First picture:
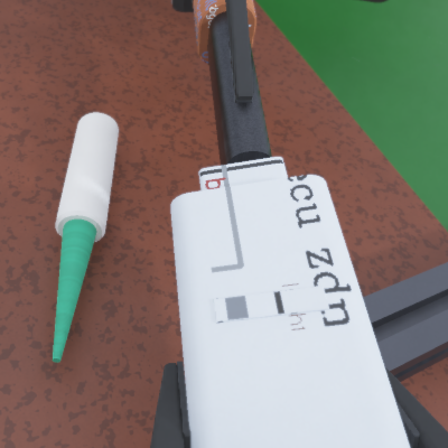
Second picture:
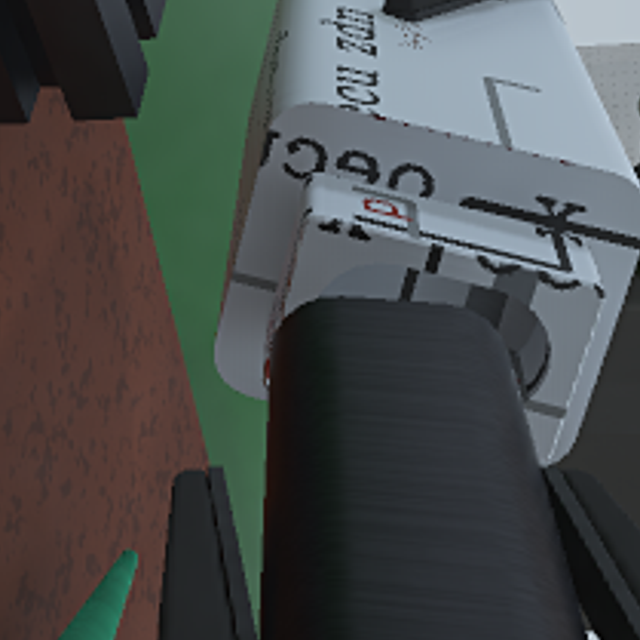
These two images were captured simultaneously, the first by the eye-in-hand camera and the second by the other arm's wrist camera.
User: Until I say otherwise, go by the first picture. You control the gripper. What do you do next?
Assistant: Tilt the grasped part's back end 2 deg to the left, pivoting on its leading end. Turn it 11 deg clockwise, as seen from its back end. Shift the grasped part 1.7 mm to the right and 4.8 mm further from the camera. Then push it straight on.
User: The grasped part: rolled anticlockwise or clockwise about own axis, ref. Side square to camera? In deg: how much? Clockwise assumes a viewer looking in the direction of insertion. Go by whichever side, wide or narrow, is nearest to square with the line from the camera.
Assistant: 3 deg clockwise
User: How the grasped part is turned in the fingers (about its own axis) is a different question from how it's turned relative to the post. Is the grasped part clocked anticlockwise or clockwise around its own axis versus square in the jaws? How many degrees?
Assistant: 11 deg anticlockwise
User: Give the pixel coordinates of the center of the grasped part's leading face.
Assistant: (243, 196)
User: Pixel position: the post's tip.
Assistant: (247, 175)
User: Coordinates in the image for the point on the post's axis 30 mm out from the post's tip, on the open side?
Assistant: (262, 279)
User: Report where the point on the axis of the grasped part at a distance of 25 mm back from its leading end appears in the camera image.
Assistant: (261, 289)
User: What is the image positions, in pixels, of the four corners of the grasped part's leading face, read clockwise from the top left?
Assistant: (197, 168), (282, 154), (282, 221), (210, 231)
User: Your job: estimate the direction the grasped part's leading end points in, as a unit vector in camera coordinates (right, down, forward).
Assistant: [-0.03, -0.78, 0.62]
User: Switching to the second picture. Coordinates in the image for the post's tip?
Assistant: (388, 363)
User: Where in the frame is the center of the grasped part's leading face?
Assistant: (428, 341)
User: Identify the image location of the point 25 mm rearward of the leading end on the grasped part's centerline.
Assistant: (414, 222)
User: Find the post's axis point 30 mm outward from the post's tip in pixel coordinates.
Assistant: (372, 221)
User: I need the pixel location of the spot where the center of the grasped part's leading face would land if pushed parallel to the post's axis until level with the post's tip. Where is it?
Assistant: (438, 395)
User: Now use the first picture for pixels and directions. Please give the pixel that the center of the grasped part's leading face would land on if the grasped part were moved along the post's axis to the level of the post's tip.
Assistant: (239, 165)
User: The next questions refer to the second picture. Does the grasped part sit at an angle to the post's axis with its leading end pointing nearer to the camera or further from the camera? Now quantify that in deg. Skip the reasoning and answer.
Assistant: 2 deg further
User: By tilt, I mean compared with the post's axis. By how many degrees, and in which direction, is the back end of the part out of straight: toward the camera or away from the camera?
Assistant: 2°, toward the camera
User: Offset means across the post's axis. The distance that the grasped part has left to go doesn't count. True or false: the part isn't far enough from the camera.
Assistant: False
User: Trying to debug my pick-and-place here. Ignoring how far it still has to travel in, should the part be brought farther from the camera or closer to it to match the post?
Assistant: Closer
